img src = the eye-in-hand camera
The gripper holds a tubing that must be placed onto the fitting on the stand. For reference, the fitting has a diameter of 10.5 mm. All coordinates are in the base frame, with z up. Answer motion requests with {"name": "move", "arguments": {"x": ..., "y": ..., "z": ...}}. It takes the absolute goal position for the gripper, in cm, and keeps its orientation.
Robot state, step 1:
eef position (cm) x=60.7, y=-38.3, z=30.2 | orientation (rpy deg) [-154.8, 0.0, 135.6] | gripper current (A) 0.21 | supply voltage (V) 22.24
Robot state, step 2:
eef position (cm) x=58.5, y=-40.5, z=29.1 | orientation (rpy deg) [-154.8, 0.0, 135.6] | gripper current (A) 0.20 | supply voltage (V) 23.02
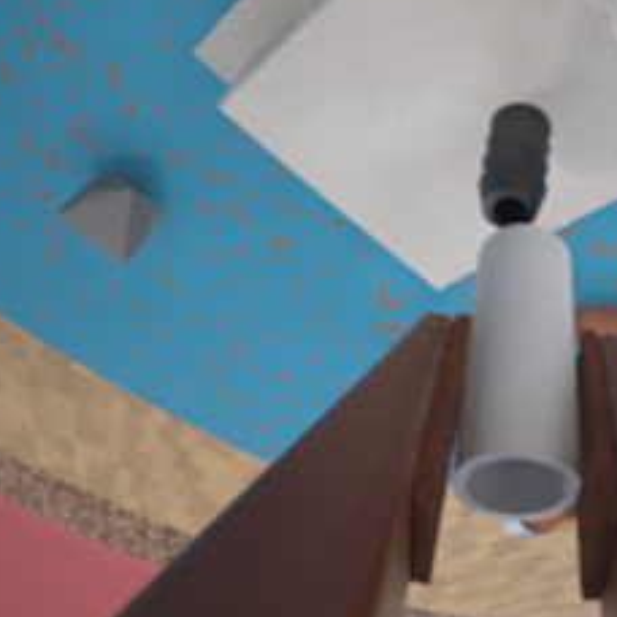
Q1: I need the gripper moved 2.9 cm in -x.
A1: {"name": "move", "arguments": {"x": 55.6, "y": -40.5, "z": 29.1}}

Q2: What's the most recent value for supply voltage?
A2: 23.02 V
